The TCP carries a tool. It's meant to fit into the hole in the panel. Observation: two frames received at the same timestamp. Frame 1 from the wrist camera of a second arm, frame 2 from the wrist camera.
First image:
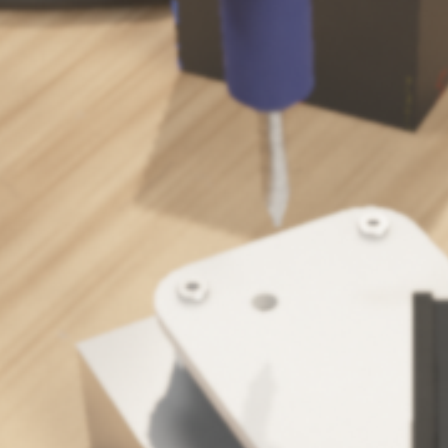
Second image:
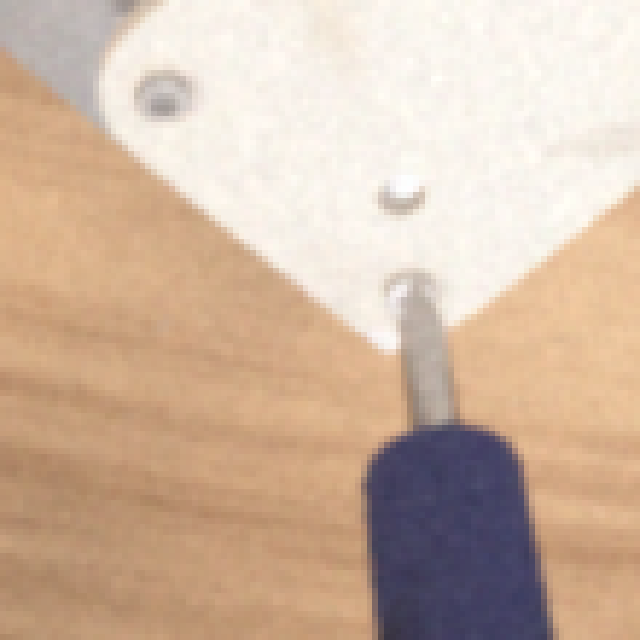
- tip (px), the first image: [277, 225]
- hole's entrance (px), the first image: [264, 302]
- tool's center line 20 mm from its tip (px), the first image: [270, 89]
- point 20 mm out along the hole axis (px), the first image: [259, 177]
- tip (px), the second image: [414, 277]
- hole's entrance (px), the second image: [401, 197]
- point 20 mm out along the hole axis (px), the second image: [424, 361]
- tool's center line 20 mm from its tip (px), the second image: [441, 471]
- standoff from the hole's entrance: 12.9 mm
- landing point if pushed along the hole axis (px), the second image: [399, 176]
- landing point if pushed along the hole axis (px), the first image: [279, 304]
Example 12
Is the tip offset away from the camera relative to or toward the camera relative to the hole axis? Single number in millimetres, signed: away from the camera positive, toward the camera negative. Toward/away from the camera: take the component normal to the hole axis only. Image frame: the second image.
-2.0
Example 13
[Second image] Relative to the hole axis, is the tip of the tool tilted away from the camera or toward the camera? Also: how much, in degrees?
1° toward
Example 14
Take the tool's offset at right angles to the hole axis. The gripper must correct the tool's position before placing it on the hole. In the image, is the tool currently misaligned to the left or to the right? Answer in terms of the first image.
To the right
